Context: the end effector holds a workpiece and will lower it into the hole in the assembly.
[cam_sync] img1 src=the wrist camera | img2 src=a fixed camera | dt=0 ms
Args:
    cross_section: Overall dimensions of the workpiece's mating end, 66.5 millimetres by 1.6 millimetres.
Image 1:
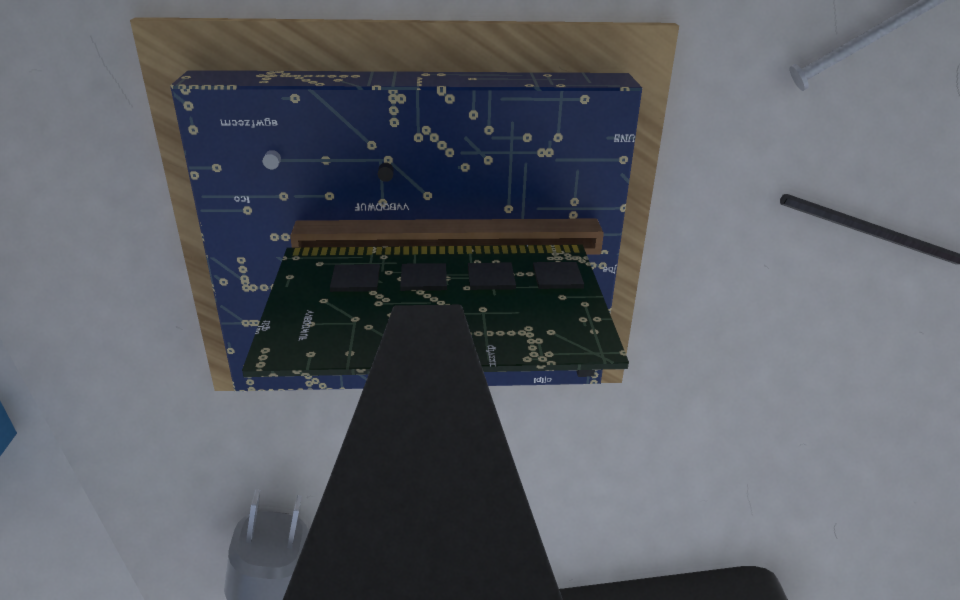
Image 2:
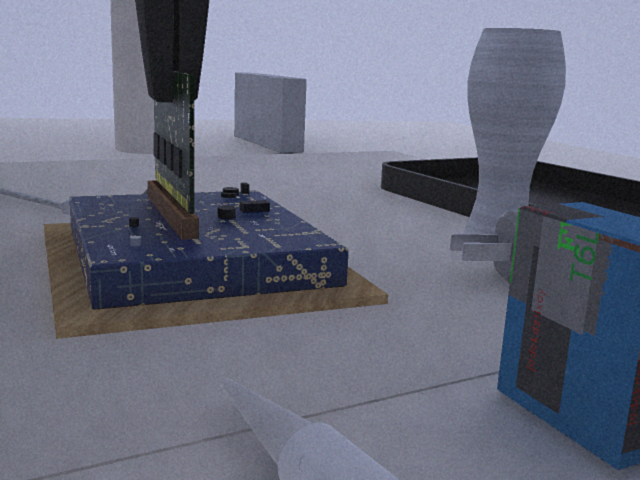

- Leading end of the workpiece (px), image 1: (436, 248)
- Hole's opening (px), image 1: (449, 244)
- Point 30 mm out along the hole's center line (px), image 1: (452, 316)
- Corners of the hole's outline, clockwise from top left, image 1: (298, 240), (595, 237), (594, 248), (300, 251)
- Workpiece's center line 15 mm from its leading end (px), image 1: (437, 282)
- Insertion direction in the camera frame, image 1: [-0.06, -0.53, 0.85]
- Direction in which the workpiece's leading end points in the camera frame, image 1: [-0.06, -0.53, 0.84]
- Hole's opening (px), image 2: (170, 197)
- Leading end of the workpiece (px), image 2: (172, 194)
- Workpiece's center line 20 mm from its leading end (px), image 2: (172, 140)
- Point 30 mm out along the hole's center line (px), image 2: (169, 115)
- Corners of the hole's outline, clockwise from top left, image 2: (151, 181), (158, 180), (193, 217), (185, 217)
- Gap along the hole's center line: 1.5 mm
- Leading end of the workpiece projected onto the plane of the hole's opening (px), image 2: (172, 198)
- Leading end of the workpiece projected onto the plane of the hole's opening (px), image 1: (436, 245)

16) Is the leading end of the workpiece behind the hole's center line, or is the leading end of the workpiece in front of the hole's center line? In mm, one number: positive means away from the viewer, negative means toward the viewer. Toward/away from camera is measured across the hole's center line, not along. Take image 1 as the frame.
0.2

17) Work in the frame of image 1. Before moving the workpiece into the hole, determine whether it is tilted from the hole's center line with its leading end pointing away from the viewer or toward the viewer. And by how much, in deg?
0°

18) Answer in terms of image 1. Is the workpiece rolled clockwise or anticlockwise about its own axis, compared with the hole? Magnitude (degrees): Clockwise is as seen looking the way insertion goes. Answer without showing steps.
0°

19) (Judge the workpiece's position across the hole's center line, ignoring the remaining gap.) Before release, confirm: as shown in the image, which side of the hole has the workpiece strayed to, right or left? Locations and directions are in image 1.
Left

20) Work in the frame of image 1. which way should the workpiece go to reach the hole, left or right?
right

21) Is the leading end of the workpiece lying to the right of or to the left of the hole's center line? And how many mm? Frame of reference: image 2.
0.8 mm right

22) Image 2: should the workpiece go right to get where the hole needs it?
no
